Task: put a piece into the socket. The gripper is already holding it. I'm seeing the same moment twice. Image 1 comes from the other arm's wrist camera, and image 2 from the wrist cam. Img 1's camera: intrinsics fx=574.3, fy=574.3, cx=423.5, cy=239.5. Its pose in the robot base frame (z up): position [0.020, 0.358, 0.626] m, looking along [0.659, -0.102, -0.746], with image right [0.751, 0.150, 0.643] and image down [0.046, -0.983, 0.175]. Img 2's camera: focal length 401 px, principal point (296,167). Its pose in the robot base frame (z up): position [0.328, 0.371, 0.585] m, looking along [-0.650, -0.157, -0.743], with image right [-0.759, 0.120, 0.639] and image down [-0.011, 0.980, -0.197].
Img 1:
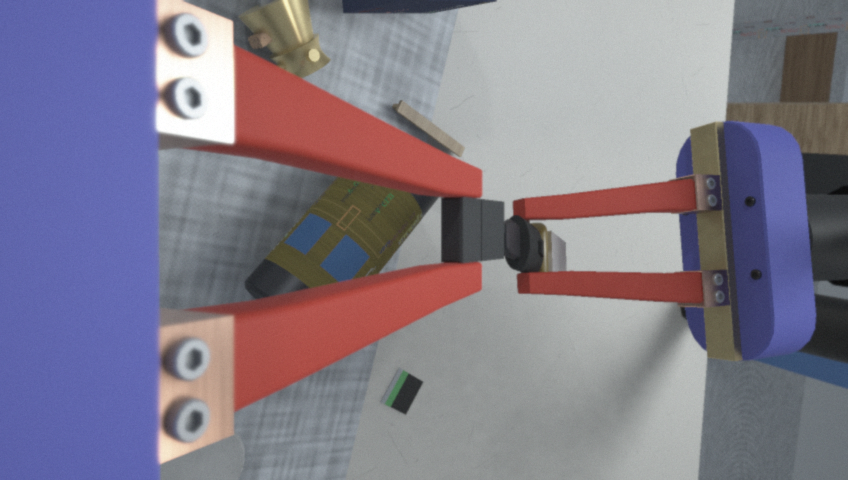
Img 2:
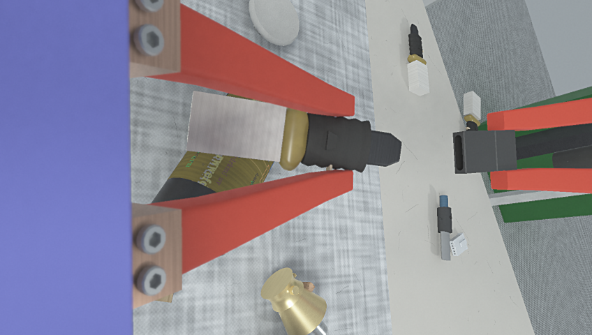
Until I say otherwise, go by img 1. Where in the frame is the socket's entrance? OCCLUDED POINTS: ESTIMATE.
(494,230)
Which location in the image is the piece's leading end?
(503,235)
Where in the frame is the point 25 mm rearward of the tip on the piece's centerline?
(521,245)
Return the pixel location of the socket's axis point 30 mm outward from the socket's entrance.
(526,230)
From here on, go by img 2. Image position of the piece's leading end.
(399,151)
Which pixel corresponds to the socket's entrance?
(458,152)
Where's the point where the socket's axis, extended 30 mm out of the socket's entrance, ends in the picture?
(402,155)
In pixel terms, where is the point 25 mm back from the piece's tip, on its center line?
(346,144)
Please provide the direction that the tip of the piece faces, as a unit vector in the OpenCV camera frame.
[0.95, 0.11, 0.28]
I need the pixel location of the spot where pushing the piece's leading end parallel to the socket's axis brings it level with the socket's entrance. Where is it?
(446,149)
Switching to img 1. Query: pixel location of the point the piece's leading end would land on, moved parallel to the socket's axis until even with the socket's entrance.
(474,235)
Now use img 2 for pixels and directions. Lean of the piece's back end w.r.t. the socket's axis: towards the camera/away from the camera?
away
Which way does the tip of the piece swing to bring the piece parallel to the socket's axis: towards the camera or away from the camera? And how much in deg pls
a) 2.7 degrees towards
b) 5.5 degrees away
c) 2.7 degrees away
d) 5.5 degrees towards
b
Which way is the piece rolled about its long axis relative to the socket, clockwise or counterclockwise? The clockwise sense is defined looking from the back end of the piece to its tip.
clockwise
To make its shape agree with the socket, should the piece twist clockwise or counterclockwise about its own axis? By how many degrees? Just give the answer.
4.7 degrees counterclockwise
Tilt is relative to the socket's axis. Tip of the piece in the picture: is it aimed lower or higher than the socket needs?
lower
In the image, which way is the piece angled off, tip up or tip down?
Tip down
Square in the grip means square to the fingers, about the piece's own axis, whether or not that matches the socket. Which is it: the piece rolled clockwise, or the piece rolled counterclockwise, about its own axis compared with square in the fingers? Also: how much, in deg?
0.3 degrees counterclockwise
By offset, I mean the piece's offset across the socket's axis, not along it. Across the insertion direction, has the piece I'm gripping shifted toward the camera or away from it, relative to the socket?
It has shifted away from the camera.
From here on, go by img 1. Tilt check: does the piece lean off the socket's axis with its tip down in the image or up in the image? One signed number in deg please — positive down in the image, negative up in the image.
-9.7
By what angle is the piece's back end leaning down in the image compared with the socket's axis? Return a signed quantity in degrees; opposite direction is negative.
9.7
